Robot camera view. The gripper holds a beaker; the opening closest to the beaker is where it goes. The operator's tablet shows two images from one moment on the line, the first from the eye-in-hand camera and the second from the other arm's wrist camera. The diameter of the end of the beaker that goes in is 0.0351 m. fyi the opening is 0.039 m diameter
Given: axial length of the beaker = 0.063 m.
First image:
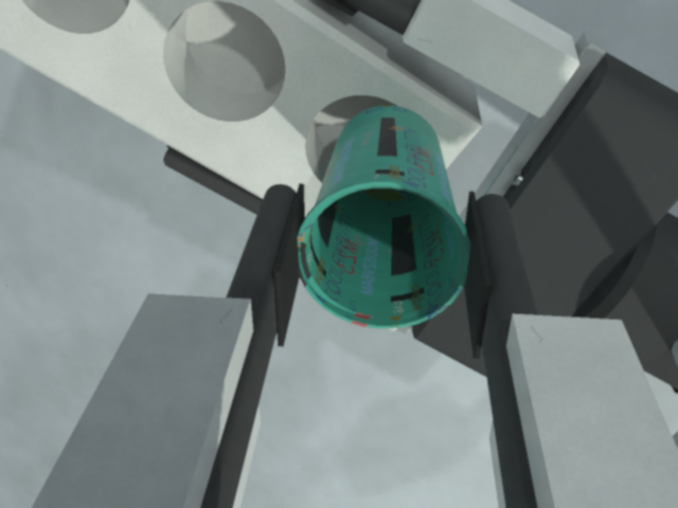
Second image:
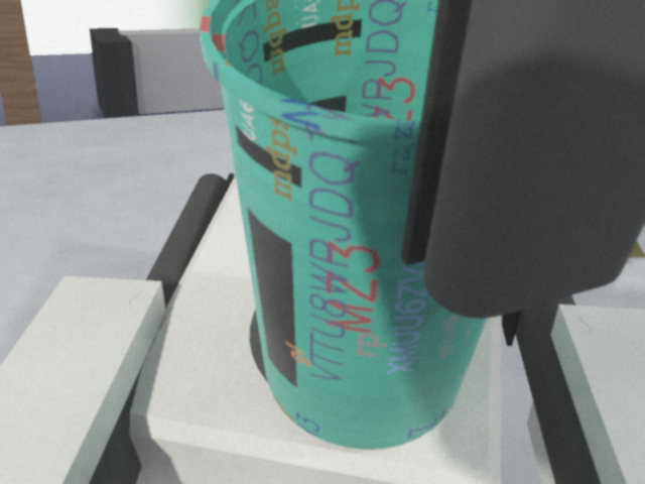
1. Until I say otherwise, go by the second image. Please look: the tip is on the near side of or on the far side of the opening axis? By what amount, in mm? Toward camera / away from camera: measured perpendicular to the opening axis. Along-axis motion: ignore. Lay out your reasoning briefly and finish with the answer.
The second image: tip at (362, 360), opening at (351, 327)
The first image: tip at (387, 155), opening at (362, 150)
Let g be the gap along the axis, d the offset away from the second image's camera, and s the offset to the right in the second image
s ≈ 2.3 mm
In the second image it looks -5.7 mm out along the axis: 0.64 g + 0.77 d - 0.01 s = -5.7
In the first image it looks 8.5 mm across the axis (right is positive): -0.96 d + 0.29 s = 8.5
Solving: g = 0.9 mm, d = -8.2 mm
Answer: near side, 8.2 mm
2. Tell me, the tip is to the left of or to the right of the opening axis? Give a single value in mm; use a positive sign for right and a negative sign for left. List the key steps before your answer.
Tip at (362, 360), opening at (351, 327)
Gap along the axis ≈ 0.9 mm
Pushed straight in, it lands at (362, 363)
Its miss has a component of 12.2 px right
Scale that way ≈ 5.38 px/mm
Offset = 12.2 / 5.38 = 2.3 mm
Answer: +2.3
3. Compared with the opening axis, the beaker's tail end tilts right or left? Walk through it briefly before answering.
Tip at (362, 360)
50 mm back along its center line: (388, 119)
If it were straight, that would be at (370, 120)
The difference has a component of 17.6 px right
At about 7.88 px/mm, that's 17.6 / 7.88 = 2.2 mm
Its tail end leans asin(2.2 / 50) = 3° that way, so its tip points left
Answer: right
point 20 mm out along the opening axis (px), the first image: (358, 179)
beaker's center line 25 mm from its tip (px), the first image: (385, 190)
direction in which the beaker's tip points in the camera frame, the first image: [0.07, -0.54, 0.84]
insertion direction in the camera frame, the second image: [0.02, 0.74, 0.67]
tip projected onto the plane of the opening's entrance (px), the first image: (387, 154)
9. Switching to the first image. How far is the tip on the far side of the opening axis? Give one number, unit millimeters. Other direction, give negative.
+0.6
